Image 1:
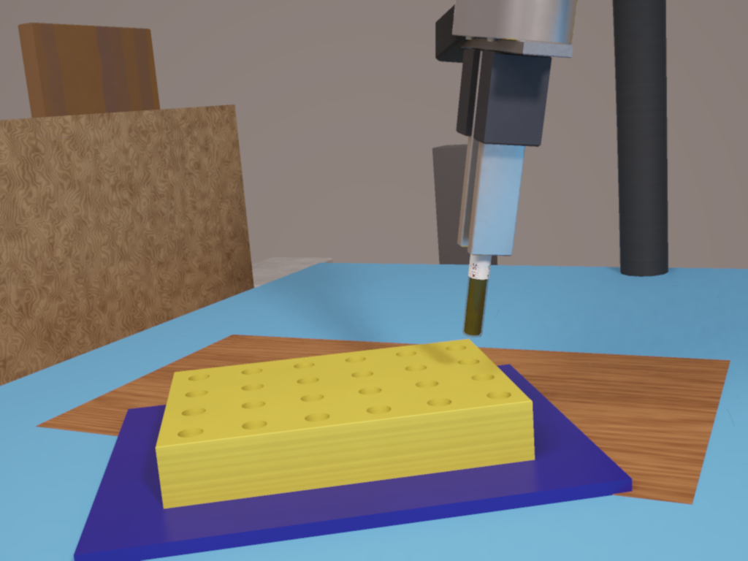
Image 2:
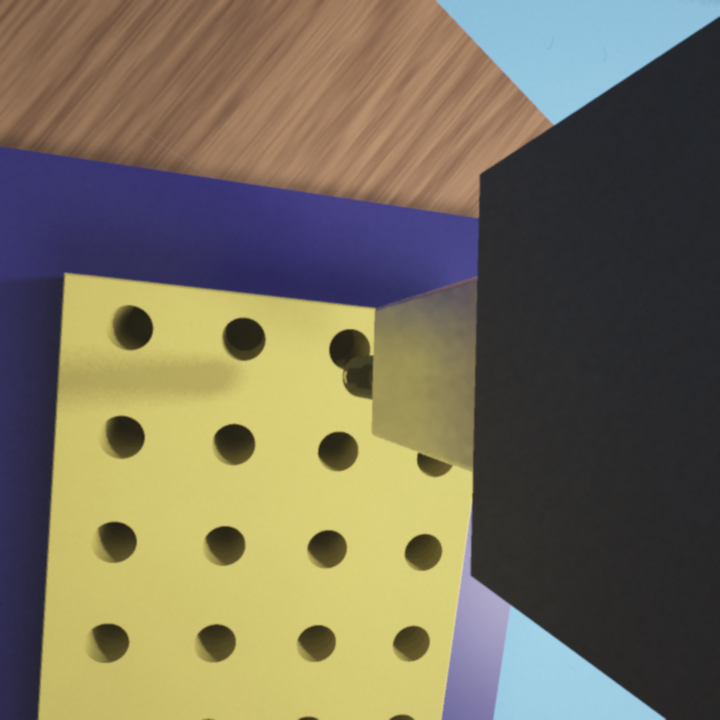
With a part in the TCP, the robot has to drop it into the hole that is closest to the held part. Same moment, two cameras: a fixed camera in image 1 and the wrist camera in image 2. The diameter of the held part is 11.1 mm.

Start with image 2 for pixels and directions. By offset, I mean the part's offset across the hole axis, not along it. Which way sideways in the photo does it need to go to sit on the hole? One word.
right
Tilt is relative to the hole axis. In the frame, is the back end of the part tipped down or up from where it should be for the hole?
up
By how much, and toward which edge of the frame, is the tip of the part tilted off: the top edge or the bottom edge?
7° toward the bottom edge
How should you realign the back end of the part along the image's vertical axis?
Tilt it down
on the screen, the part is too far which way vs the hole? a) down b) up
a
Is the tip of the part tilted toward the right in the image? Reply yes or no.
no
